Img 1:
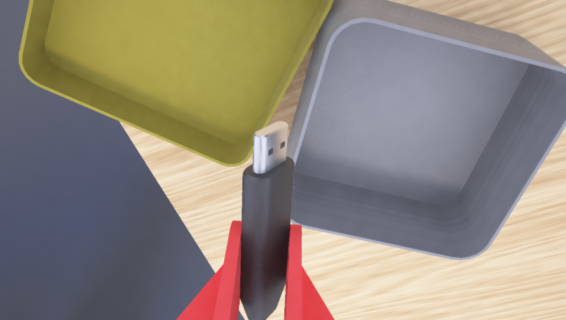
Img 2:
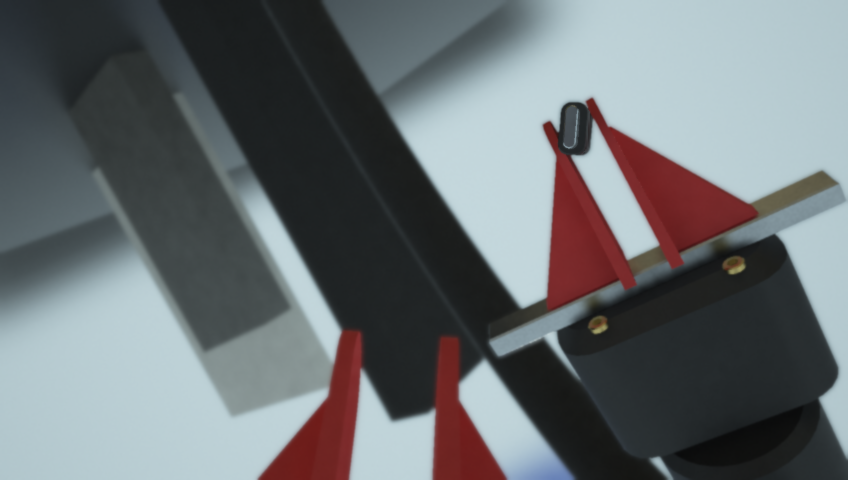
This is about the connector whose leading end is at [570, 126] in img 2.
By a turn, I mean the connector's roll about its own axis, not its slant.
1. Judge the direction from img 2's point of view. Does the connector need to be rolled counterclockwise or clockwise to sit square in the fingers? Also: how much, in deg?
counterclockwise, 31°
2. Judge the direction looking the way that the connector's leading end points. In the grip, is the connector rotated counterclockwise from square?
yes
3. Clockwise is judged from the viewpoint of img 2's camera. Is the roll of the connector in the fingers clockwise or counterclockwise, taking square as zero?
clockwise
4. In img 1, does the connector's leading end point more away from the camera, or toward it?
toward
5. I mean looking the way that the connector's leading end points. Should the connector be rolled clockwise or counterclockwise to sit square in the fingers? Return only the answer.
clockwise
